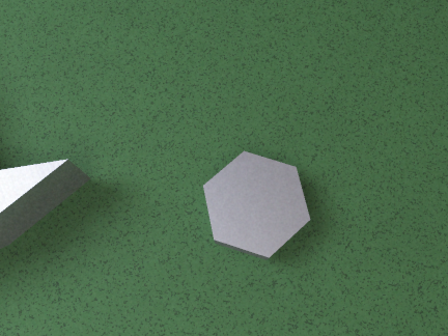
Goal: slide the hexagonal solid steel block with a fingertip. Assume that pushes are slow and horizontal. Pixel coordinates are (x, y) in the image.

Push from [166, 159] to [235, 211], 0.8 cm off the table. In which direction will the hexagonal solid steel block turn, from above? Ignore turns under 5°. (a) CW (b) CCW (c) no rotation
b
